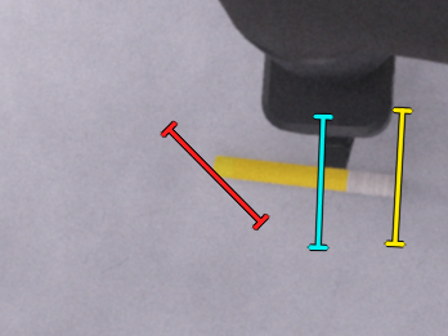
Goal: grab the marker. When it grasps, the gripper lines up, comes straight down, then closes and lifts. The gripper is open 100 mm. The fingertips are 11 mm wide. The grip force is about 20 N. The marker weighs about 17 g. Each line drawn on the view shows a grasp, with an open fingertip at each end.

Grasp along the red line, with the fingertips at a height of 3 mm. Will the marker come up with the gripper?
No
